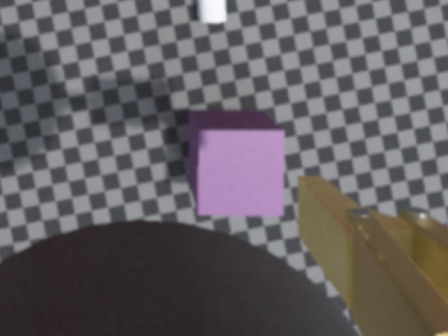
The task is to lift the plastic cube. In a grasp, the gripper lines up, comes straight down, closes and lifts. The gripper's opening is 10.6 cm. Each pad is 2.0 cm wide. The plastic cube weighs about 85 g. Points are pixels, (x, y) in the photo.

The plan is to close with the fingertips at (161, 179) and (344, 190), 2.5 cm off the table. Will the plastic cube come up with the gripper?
Yes.
